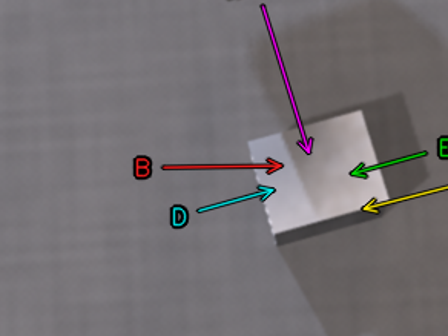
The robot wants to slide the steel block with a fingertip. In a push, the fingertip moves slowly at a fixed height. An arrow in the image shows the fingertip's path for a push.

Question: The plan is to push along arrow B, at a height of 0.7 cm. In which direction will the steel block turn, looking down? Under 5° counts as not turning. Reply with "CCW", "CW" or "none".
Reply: CW
